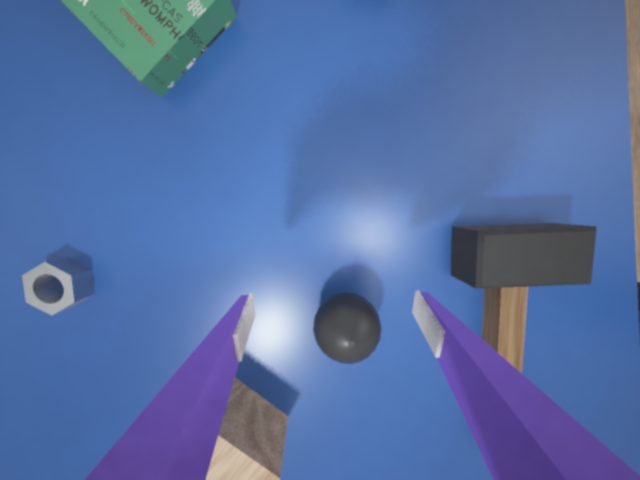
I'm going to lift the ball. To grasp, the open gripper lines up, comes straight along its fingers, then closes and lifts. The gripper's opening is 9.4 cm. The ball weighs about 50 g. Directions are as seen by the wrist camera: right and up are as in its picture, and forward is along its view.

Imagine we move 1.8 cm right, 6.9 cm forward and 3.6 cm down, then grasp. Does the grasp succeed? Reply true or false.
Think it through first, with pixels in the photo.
Open fingertips: (295, 327) and (406, 325)
Their height above the table: 1.7 cm
Way in: clear.
The fingers overlap it by 3.6 cm from their tips.
Width at the pads: 5.4 cm
Once gripped, the pads press on it head-on.
Weight: about 50 g
Center of mass: (346, 326)
The pads can hold that.
Answer: true

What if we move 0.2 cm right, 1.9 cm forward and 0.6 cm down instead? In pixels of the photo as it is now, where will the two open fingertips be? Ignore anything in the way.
(264, 307) and (406, 304)

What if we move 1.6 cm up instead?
(254, 276) and (413, 274)

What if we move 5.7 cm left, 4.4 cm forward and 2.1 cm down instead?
(193, 318) and (318, 316)

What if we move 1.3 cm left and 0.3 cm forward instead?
(234, 303) and (390, 300)

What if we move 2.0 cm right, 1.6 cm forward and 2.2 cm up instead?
(291, 265) and (436, 262)

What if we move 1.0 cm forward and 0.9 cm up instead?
(258, 286) and (408, 284)

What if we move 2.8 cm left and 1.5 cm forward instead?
(217, 298) and (363, 296)

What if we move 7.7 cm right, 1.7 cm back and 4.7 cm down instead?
(394, 401) and (571, 397)
